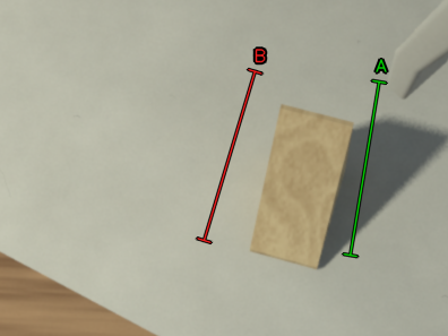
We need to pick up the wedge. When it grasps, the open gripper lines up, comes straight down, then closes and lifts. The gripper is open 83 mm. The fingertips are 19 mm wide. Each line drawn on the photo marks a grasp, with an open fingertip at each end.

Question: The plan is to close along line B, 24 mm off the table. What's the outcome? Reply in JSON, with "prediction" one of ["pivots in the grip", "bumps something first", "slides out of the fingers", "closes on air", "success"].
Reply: {"prediction": "closes on air"}
